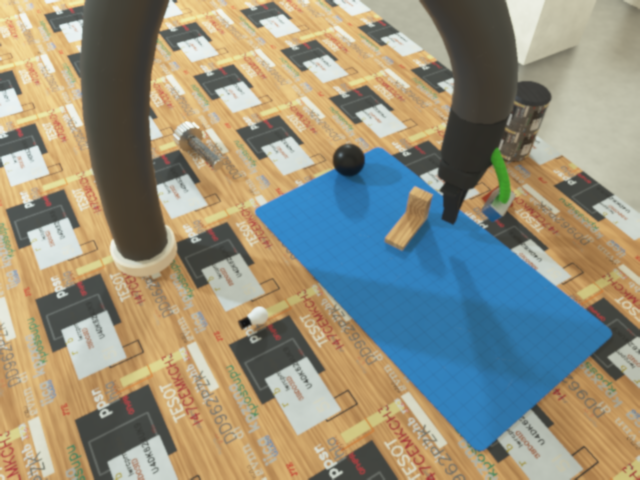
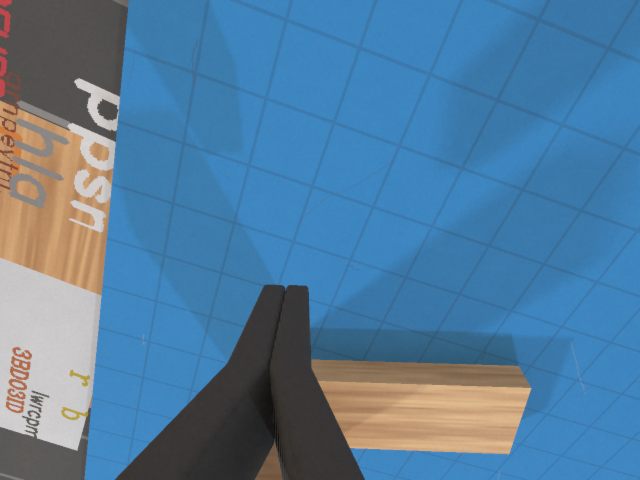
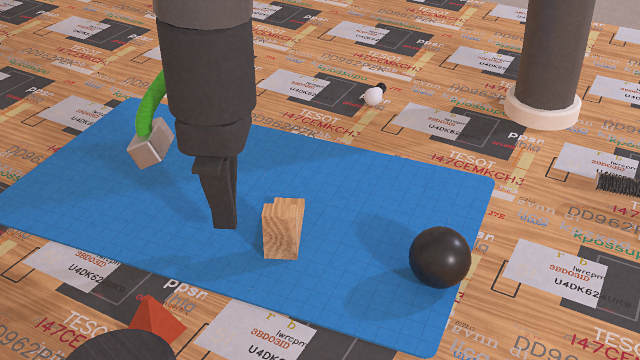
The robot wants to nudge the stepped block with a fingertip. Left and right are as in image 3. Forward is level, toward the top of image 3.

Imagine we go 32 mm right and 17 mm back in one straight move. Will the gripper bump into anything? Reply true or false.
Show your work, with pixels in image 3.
Path of the gripper's tip: (225, 225) to (258, 238)
Height above the table: 27 mm to 27 mm
After 29 mm, a finger hits the stepped block at (262, 212).
Answer: true
